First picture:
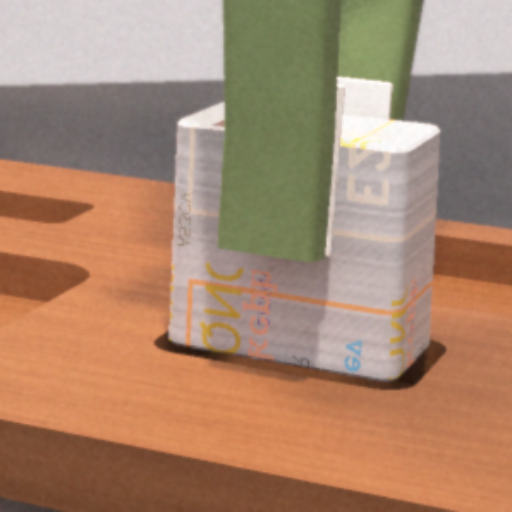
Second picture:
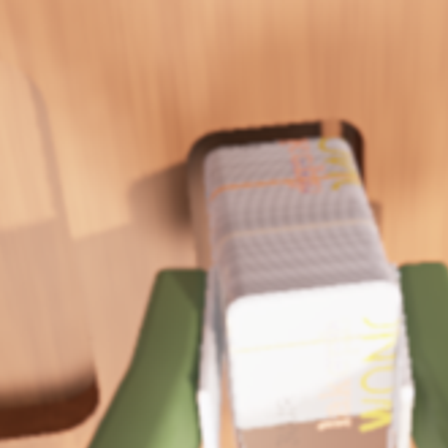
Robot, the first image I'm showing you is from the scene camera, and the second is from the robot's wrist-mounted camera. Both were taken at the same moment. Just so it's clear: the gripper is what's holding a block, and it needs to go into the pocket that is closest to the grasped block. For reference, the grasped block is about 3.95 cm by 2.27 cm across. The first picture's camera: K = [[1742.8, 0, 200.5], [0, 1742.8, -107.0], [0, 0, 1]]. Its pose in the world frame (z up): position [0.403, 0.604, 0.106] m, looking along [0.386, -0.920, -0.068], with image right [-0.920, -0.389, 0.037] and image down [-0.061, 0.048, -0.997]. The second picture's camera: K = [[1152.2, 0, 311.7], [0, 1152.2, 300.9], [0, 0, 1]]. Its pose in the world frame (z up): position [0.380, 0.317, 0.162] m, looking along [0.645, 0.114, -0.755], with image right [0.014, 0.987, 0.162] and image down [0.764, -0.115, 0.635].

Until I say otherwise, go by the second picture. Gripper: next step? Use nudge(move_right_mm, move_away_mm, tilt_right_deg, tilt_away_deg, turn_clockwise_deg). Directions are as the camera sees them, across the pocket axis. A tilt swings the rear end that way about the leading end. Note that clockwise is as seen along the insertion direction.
nudge(0.0, -0.2, 0, 0, 0)
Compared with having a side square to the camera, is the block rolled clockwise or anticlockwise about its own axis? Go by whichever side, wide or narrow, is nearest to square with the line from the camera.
clockwise
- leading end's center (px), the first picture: (299, 343)
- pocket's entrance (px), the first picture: (300, 345)
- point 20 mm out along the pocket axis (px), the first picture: (305, 226)
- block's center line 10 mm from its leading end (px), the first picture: (302, 284)
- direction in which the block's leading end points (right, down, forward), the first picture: [-0.04, 1.00, 0.07]
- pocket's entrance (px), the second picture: (280, 241)
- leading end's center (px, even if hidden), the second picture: (280, 243)
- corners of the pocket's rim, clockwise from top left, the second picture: (182, 133), (365, 115), (362, 333), (205, 352)
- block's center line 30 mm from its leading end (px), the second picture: (308, 366)
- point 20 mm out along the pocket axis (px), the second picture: (298, 320)
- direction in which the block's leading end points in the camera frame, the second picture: [-0.16, -0.63, 0.76]
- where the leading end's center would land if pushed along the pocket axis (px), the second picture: (280, 242)
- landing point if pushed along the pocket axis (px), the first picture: (299, 345)
